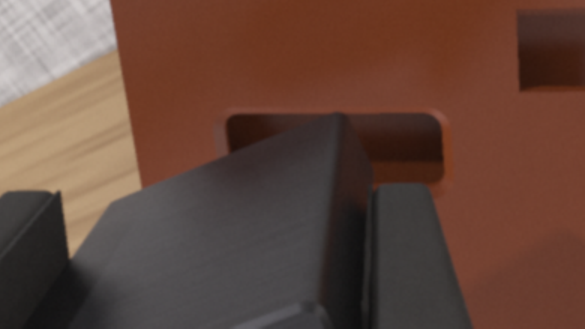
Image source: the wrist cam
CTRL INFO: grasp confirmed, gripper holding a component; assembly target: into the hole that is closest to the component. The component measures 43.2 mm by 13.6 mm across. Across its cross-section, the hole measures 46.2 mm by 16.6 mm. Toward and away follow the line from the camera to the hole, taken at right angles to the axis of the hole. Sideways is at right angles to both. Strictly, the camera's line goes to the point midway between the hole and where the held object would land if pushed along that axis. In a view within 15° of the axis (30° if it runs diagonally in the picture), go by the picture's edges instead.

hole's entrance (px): (331, 153)
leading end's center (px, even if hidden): (240, 189)
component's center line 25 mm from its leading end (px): (197, 302)
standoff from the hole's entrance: 28.1 mm
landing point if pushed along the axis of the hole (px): (290, 111)
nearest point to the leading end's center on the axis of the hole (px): (292, 241)

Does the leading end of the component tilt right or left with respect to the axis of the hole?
left

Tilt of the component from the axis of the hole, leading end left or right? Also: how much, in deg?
left, 7°

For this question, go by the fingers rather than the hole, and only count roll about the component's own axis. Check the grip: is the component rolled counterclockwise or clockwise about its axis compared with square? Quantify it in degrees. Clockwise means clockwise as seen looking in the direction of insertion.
counterclockwise, 22°

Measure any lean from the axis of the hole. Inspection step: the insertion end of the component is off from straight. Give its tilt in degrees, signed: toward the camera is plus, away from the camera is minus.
-5°

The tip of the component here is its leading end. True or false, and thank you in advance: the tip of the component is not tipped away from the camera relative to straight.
False

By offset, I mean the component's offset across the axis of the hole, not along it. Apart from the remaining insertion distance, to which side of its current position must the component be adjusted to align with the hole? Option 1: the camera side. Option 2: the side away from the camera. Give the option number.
2

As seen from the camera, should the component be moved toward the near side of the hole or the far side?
far

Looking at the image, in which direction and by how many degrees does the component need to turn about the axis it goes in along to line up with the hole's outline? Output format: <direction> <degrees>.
clockwise 19

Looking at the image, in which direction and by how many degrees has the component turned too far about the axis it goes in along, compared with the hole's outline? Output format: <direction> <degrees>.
counterclockwise 19
